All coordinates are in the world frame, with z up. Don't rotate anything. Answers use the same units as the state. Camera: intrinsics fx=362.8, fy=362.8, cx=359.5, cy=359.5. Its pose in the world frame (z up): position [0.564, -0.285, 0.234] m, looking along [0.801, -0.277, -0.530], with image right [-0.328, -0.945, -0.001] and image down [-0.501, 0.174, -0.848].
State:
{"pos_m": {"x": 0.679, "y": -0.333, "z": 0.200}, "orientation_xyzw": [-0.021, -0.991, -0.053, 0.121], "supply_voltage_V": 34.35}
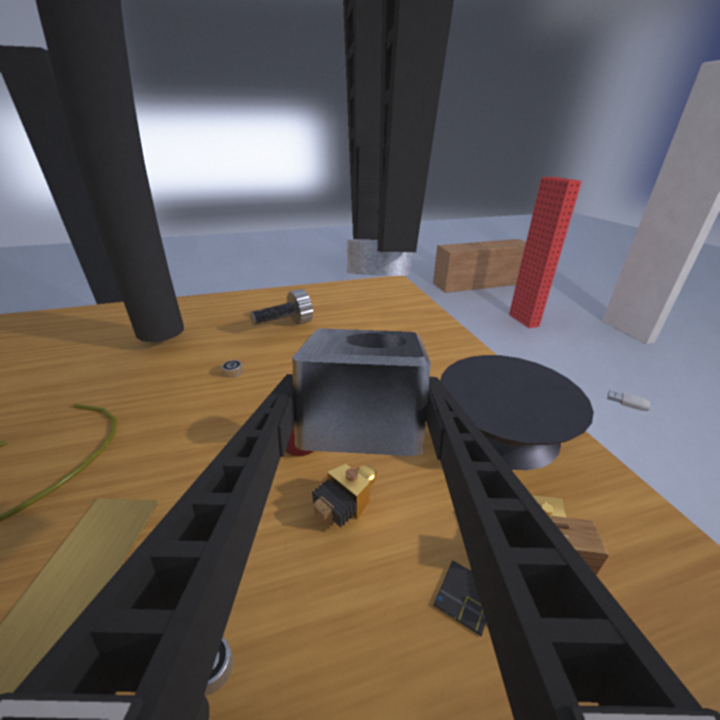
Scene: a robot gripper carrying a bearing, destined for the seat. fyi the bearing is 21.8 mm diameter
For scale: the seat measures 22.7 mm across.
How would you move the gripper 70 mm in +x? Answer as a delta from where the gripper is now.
{"x": 0.070, "y": 0.000, "z": 0.000}
